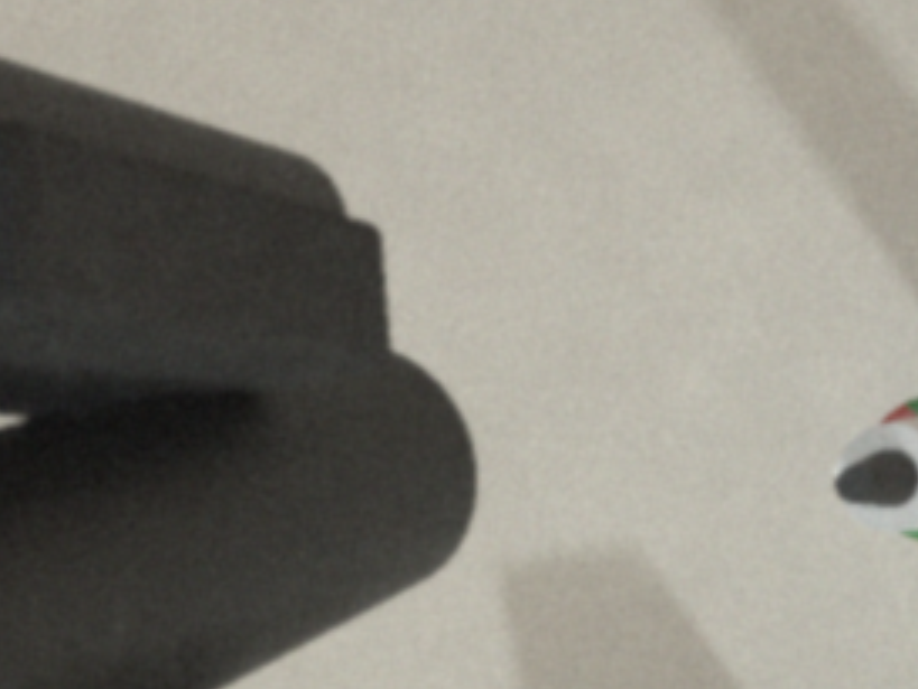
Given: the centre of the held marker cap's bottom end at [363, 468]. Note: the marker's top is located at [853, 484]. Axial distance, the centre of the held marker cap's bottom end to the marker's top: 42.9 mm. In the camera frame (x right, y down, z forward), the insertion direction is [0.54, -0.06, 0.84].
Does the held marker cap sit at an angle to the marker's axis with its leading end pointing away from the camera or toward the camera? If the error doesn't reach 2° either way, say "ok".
ok
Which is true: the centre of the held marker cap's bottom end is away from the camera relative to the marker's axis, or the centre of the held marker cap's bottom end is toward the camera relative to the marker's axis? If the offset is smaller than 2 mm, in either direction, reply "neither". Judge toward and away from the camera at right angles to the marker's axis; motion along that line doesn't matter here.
Away
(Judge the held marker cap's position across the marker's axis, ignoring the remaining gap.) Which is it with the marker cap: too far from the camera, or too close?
Too far from the camera, 10.9 mm.
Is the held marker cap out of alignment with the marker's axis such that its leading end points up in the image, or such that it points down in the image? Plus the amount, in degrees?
Up, 8°
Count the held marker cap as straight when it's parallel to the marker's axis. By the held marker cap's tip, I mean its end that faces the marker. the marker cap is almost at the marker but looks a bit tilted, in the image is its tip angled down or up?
its tip is angled up.
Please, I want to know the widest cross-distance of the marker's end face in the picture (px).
39 px
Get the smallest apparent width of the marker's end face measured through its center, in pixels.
38 px
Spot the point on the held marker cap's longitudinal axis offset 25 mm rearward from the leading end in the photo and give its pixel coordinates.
[49, 594]
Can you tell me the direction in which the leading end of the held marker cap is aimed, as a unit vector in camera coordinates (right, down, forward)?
[0.51, -0.20, 0.84]
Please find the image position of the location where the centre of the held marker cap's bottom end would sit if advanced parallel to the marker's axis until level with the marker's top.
[681, 440]
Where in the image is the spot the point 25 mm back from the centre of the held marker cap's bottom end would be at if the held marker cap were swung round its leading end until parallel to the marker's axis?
[29, 498]
